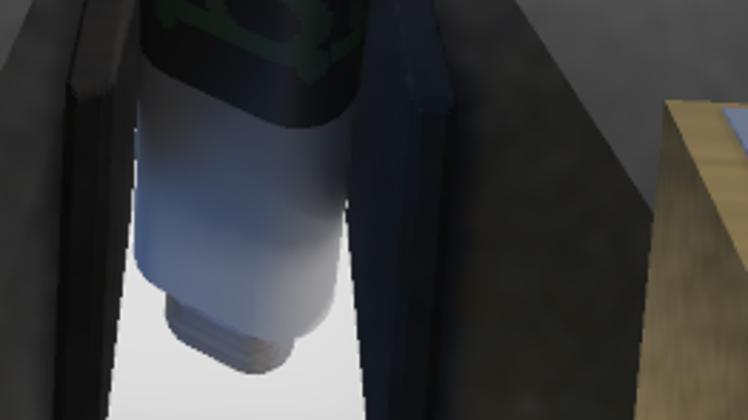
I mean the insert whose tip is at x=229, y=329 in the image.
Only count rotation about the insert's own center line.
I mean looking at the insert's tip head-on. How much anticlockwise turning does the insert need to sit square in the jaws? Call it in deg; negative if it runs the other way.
-28
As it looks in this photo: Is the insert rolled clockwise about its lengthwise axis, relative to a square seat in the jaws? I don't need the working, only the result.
Yes
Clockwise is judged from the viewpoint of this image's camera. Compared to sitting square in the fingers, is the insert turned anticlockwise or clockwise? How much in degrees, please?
28 degrees clockwise
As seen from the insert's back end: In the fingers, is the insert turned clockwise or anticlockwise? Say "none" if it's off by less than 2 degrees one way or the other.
Clockwise
